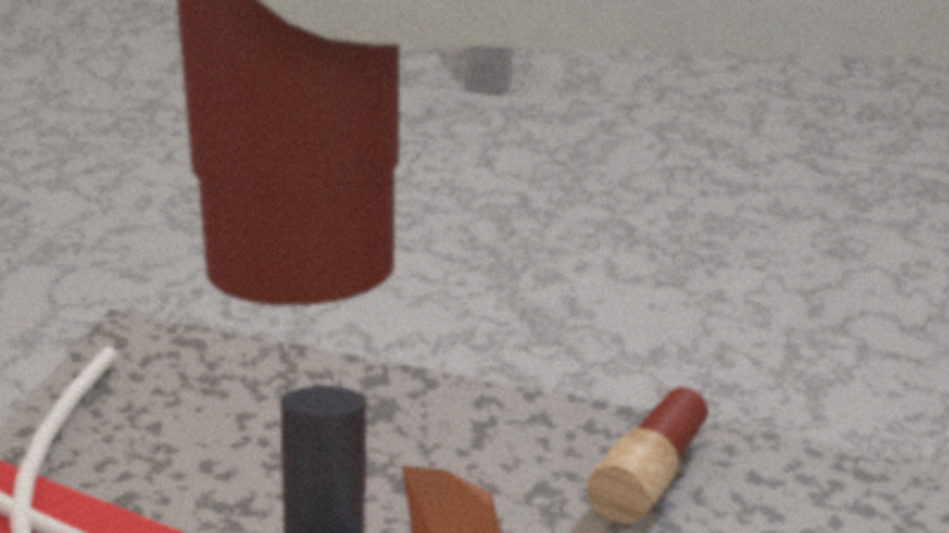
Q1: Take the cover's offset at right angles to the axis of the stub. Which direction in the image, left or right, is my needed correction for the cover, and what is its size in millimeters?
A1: Right, 2.0 mm
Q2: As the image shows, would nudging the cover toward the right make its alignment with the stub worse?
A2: No
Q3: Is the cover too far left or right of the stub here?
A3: left
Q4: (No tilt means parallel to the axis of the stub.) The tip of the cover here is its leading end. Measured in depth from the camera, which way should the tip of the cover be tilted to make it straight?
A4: Toward the camera
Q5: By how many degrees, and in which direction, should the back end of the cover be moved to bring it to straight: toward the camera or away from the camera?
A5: 5°, away from the camera
